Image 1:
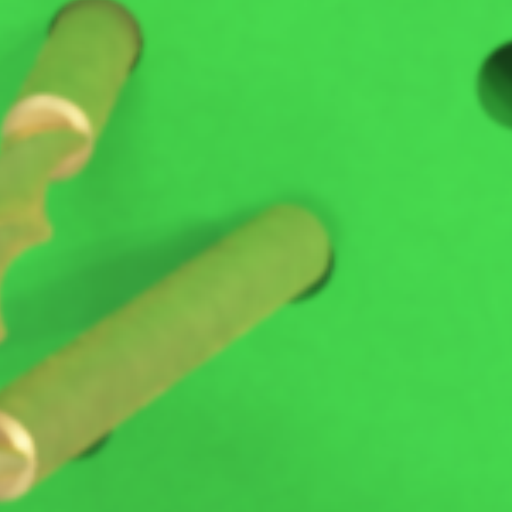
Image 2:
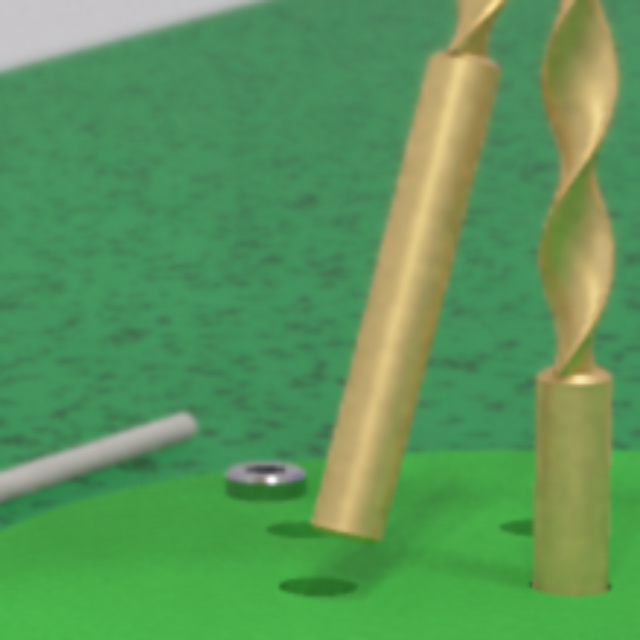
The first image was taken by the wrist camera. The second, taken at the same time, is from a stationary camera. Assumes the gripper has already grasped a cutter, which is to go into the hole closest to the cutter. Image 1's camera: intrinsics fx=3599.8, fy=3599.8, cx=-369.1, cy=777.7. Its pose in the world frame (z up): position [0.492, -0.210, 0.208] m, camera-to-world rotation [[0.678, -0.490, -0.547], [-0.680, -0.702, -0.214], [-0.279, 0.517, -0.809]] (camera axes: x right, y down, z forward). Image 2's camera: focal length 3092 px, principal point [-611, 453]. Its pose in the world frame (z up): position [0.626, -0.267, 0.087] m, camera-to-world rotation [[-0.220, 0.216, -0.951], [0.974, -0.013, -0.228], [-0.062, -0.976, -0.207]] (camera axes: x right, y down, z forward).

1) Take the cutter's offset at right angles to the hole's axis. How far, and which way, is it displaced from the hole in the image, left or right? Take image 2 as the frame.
1.6 mm right
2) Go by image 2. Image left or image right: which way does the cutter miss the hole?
Image right
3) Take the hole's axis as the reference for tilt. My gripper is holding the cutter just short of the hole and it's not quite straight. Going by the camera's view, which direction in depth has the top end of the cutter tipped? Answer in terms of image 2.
Away from the camera
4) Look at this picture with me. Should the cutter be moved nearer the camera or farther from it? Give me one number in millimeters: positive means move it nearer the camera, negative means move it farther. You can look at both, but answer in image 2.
-2.1 mm
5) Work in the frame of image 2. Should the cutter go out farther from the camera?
Yes
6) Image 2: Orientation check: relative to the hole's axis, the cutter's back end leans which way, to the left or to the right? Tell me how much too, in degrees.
Right, 14°
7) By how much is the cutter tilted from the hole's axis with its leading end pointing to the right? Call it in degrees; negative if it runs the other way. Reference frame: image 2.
-14
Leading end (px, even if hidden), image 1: [293, 243]
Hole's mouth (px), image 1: [286, 260]
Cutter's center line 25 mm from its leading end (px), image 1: [52, 412]
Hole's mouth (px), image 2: [318, 586]
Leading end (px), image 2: [344, 538]
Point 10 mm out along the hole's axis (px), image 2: [318, 433]
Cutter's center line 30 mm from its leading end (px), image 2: [463, 72]
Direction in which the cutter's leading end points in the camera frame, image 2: [-0.23, 0.97, 0.06]
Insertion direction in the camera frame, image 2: [0.06, 0.98, 0.21]
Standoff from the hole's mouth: 3.7 mm
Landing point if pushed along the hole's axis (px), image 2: [344, 595]
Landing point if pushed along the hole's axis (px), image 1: [302, 214]
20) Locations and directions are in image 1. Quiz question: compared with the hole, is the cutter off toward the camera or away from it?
Toward it
